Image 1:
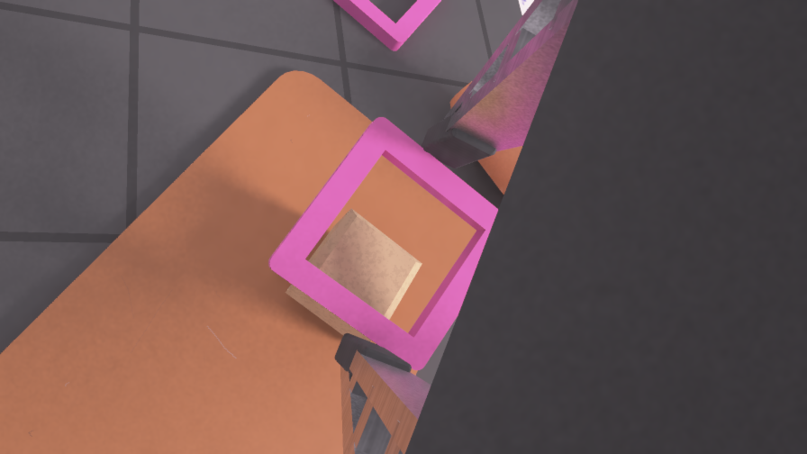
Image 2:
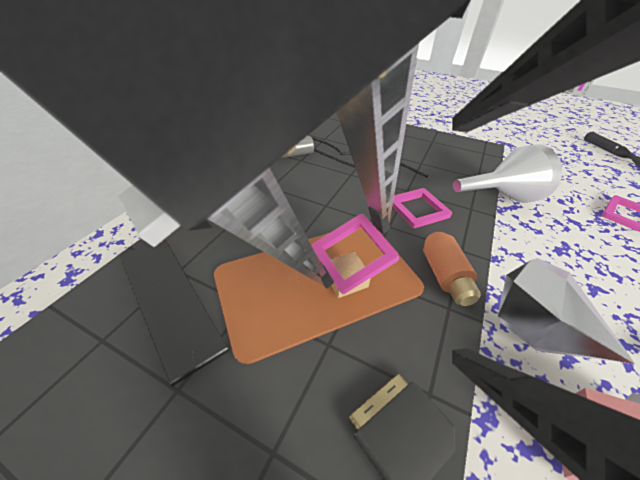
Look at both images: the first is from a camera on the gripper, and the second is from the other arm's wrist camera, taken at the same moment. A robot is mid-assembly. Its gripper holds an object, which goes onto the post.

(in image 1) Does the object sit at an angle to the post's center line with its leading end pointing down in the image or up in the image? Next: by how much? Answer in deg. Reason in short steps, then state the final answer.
Leading end at (393,244)
10 mm back along its center line: (407,243)
If it were straight, that would be at (414,227)
The difference has a component of 16.3 px down in the image
At about 4.71 px/mm, that's 16.3 / 4.71 = 3.5 mm
Its tail end leans asin(3.5 / 10) = 20° that way, so its leading end points up in the image
=> up, 20°

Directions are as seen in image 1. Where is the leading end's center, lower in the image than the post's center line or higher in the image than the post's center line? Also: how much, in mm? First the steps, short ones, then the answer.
Leading end at (393,244), post at (368,267)
Gap along the axis ≈ 9.4 mm
Pushed straight on, it lands at (375,257)
Its miss has a component of 10.8 px up in the image
Scale that way ≈ 4.22 px/mm
Offset = 10.8 / 4.22 = 2.6 mm
=> higher, 2.6 mm

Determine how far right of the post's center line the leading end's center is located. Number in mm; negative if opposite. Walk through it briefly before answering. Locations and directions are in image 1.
Leading end at (393,244), post at (368,267)
Gap along the axis ≈ 9.4 mm
Pushed straight on, it lands at (375,257)
Its miss has a component of 7.0 px right
Scale that way ≈ 4.17 px/mm
Offset = 7.0 / 4.17 = 1.7 mm
=> +1.7

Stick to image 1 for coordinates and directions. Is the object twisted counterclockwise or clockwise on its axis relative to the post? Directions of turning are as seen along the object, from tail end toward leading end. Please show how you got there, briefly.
Across its leading end, its midline runs from (340,318) to (442,173)
Matched to the post, that would run from (338,316) to (445,175)
So it's rolled about 2° counterclockwise
=> counterclockwise

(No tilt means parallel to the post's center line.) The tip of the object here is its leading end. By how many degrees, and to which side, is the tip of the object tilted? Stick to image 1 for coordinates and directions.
8° to the right

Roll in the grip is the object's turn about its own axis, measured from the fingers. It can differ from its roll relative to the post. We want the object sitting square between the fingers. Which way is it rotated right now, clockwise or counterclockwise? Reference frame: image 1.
Right now it's rotated clockwise, by 13°.

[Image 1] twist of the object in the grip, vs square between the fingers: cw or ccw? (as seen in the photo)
cw
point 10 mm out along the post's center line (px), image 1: (387,253)
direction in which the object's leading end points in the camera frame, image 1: [-0.28, 0.04, 0.96]
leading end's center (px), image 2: (353,254)
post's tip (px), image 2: (347,265)
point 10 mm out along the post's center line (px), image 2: (349,254)
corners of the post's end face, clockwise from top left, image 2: (328,259), (353,252), (367,271), (341,280)
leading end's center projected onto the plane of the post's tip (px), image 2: (352,264)

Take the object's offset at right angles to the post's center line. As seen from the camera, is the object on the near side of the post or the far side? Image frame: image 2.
far

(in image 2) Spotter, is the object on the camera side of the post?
No
